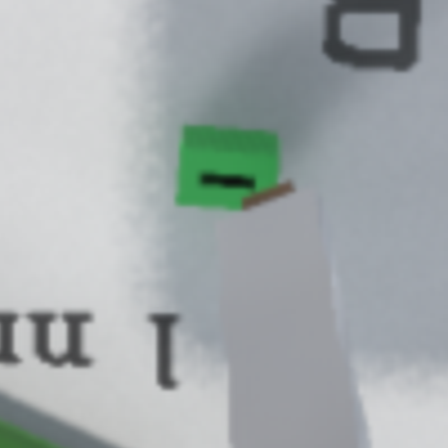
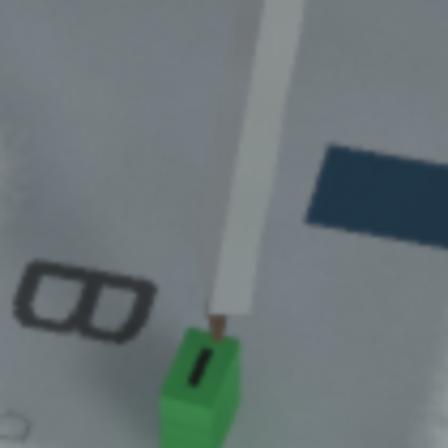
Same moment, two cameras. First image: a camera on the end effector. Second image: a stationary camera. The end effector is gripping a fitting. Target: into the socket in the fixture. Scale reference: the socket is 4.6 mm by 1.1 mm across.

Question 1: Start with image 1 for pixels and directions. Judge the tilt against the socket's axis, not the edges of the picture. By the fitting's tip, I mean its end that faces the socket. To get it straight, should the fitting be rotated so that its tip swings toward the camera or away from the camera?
Away from the camera
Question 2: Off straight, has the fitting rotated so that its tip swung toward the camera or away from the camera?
Toward the camera
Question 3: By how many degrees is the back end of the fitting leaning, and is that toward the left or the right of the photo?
2°, toward the right.
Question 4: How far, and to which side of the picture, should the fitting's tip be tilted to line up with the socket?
2° to the right
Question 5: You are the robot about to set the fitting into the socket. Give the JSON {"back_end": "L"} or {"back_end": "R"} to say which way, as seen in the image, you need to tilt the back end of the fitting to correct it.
{"back_end": "L"}
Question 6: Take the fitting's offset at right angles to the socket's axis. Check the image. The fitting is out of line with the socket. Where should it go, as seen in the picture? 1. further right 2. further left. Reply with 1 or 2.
2
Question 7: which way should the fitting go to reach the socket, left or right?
left
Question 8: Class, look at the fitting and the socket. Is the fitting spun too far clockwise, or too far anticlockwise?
anticlockwise
